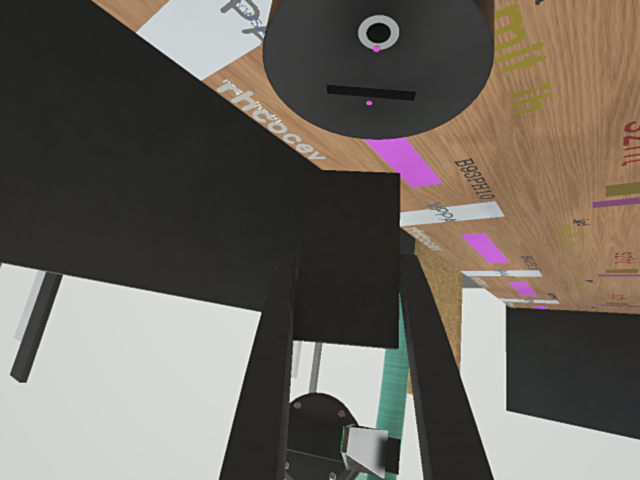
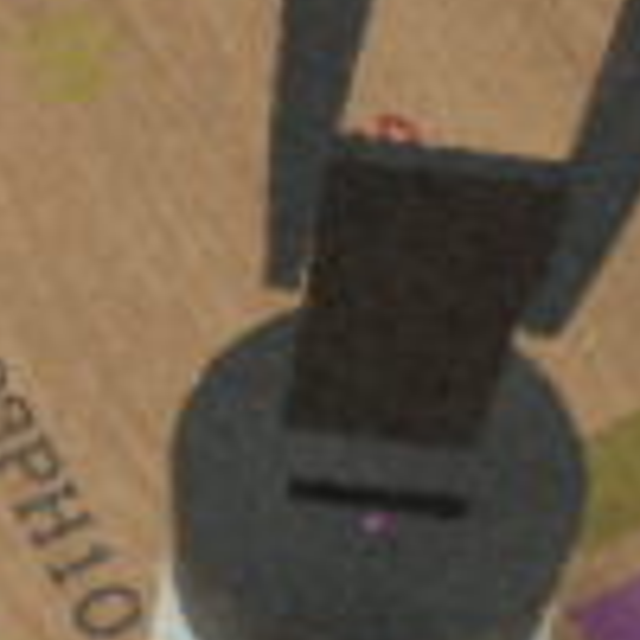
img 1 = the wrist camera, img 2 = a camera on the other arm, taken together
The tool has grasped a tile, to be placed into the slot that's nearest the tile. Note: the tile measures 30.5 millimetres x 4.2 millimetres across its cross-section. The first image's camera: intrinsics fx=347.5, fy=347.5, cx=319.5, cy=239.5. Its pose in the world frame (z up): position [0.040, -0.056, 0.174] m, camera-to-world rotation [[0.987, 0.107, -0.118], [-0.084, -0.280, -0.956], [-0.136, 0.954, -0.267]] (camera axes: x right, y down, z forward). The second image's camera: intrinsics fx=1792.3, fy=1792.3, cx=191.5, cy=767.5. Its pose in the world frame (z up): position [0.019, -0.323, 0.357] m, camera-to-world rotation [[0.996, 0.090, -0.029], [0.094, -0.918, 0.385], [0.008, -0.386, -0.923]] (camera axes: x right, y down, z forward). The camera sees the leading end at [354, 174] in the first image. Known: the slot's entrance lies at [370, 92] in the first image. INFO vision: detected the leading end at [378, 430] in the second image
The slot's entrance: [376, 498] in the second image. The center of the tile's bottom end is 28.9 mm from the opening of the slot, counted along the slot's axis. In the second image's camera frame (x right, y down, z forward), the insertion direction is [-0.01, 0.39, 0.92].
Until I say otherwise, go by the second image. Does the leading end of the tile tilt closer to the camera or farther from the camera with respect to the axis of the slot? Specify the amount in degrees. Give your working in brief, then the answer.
Leading end at [378, 430]
50 mm back along its center line: [439, 194]
If it were straight, that would be at [418, 216]
The difference has a component of 25.9 px farther from the camera
At about 6.09 px/mm, that's 25.9 / 6.09 = 4.3 mm
Its rear end leans asin(4.3 / 50) = 5° that way, so its leading end points closer to the camera
So: Closer, 5°
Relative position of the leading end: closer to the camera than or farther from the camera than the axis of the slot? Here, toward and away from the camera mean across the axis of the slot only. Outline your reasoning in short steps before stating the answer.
The second image: leading end at [378, 430], slot at [376, 498]
The first image: leading end at [354, 174], slot at [370, 92]
Let g be the gap along the axis, d the offset away from the second image's camera, and s the offset to the right in the second image
s ≈ -1.8 mm
In the second image it looks 10.4 mm out along the axis: 0.53 g + 0.85 d = 10.4
In the first image it looks 25.9 mm out along the axis: 0.78 g - 0.63 d + 0.05 s = 25.9
Solving: g = 28.7 mm, d = -5.7 mm
So: Closer
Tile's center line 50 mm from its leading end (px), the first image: [345, 321]
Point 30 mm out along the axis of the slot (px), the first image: [361, 169]
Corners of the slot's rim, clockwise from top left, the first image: [326, 84], [416, 91], [413, 100], [326, 93]
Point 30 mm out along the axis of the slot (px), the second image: [396, 398]
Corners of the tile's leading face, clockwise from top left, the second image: [282, 407], [475, 431], [475, 452], [280, 429]
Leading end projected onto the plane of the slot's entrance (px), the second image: [361, 524]
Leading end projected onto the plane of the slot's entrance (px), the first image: [363, 102]
